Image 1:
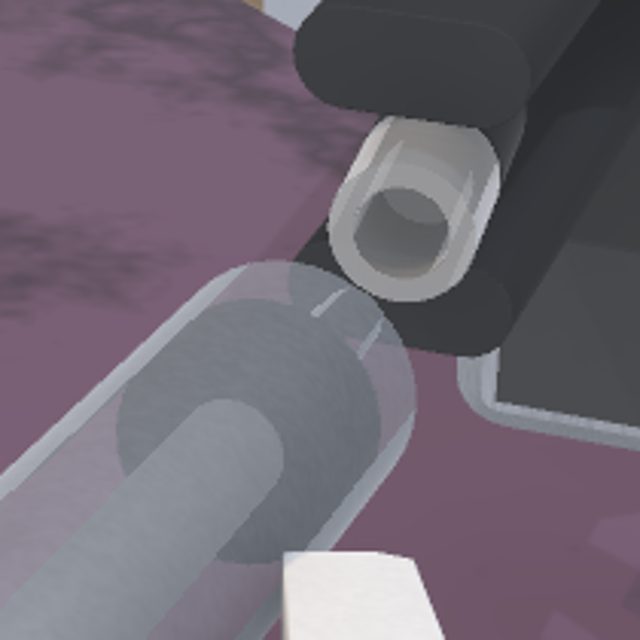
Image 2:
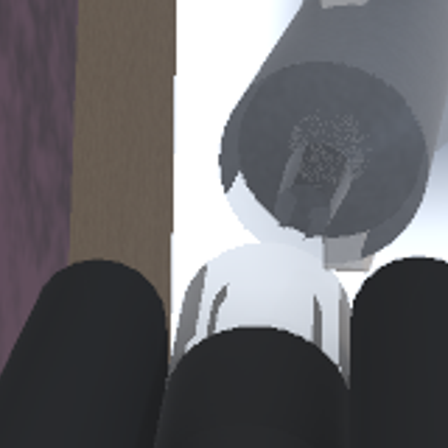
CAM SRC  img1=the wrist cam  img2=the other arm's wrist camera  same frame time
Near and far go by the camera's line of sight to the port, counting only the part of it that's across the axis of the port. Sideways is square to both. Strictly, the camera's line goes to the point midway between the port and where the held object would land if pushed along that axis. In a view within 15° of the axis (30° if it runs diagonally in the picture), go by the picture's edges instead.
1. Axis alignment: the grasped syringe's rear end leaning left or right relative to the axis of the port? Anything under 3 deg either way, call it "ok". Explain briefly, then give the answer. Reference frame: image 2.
Tip at [302, 211]
50 mm back along its center line: [366, 61]
If it were straight, that would be at [317, 6]
The difference has a component of 54.6 px right
At about 10.55 px/mm, that's 54.6 / 10.55 = 5.2 mm
Its rear end leans asin(5.2 / 50) = 6° that way, so its tip points left
=> right
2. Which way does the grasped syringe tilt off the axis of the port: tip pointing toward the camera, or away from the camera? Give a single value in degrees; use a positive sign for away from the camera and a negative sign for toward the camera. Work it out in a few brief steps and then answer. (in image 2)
Tip at [302, 211]
50 mm back along its center line: [366, 61]
If it were straight, that would be at [317, 6]
The difference has a component of 49.0 px away from the camera
At about 10.07 px/mm, that's 49.0 / 10.07 = 4.9 mm
Its rear end leans asin(4.9 / 50) = 6° that way, so its tip points toward the camera
=> -6
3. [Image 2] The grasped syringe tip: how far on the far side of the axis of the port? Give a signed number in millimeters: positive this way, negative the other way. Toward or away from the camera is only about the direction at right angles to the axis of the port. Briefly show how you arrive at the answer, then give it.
Image 2: tip at [302, 211], port at [266, 320]
Image 1: tip at [352, 317], port at [401, 233]
Let g be the gap along the axis, d the offset away from image 2's camera, and s the offset to the right in image 2
s ≈ 1.8 mm
In image 2 it looks 7.9 mm out along the axis: 0.44 g - 0.9 d + 0.02 s = 7.9
In image 1 it looks 6.3 mm out along the axis: 0.45 g + 0.39 d - 0.8 s = 6.3
Solving: g = 17.4 mm, d = -0.2 mm
=> -0.2
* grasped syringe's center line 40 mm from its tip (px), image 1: [123, 570]
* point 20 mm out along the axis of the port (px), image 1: [342, 359]
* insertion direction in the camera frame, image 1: [0.25, -0.55, 0.80]
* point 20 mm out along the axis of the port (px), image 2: [278, 198]
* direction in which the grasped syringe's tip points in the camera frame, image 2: [-0.14, 0.26, -0.96]
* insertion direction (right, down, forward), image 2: [-0.05, 0.36, -0.93]
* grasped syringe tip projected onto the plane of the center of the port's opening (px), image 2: [295, 319]
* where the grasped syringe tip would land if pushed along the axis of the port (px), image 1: [403, 210]
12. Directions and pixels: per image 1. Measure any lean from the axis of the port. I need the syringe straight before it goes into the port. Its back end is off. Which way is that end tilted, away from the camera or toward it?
Toward the camera.
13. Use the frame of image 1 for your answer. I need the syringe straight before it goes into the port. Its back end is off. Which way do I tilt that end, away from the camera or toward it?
Away from the camera.
